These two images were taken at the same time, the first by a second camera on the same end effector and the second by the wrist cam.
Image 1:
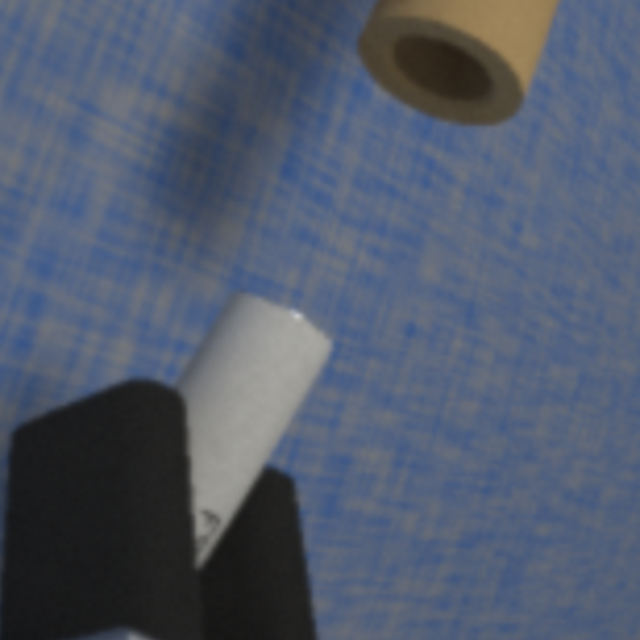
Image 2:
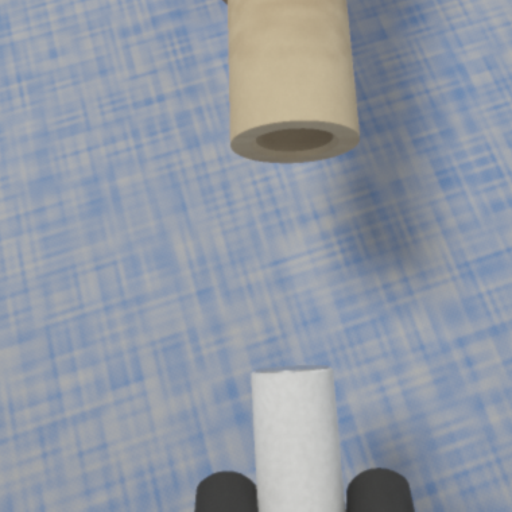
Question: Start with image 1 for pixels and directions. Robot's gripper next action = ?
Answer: Swing the gripped part's back end 3.4 degrees closer to the camera, pivoting on its tip. Shift the gripped part 3.2 mm right. Then guide it straight in.
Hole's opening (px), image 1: (438, 74)
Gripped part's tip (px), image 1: (283, 318)
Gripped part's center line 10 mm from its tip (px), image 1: (226, 413)
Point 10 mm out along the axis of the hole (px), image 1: (401, 156)
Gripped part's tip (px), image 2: (291, 367)
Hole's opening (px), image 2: (294, 143)
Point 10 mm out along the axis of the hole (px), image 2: (298, 213)
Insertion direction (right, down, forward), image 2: [-0.03, -0.93, 0.37]
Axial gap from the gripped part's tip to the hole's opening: 29.3 mm
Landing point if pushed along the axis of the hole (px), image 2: (281, 150)
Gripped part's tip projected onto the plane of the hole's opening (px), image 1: (409, 62)
